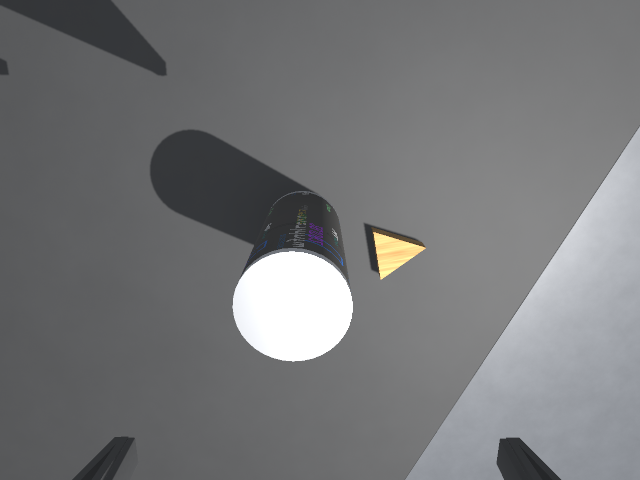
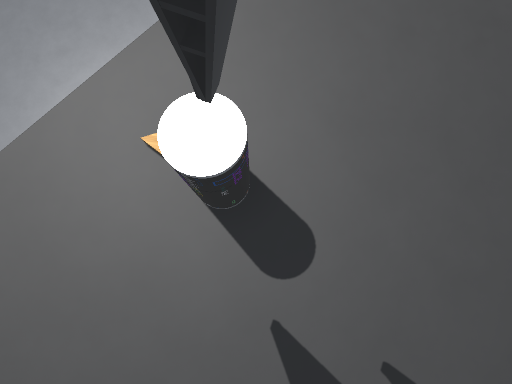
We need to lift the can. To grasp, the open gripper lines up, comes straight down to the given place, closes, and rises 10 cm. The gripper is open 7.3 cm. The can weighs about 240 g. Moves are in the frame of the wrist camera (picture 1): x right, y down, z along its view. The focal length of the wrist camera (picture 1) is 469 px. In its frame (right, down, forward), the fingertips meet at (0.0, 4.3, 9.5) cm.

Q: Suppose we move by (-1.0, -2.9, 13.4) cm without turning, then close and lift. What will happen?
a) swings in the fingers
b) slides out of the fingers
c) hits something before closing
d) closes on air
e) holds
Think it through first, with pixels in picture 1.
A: Open fingertips: (223, 267) and (373, 267)
Their height above the table: 10.8 cm
Way in: clear.
The fingers overlap it by 2.6 cm from their tips.
Width at the pads: 5.0 cm
Once gripped, the pads press on it about 15° from head-on.
Weight: about 240 g
Center of mass: (298, 258), 1.0 cm horizontally from the middle of where it's gripped
The pads can hold that.
Answer: e

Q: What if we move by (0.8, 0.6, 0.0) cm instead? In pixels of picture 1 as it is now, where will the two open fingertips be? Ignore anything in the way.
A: (177, 478) and (537, 478)

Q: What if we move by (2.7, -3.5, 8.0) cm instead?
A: (293, 259) and (488, 260)

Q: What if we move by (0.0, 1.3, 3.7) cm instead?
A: (188, 437) and (447, 438)

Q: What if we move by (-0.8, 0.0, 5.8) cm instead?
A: (181, 370) and (405, 370)
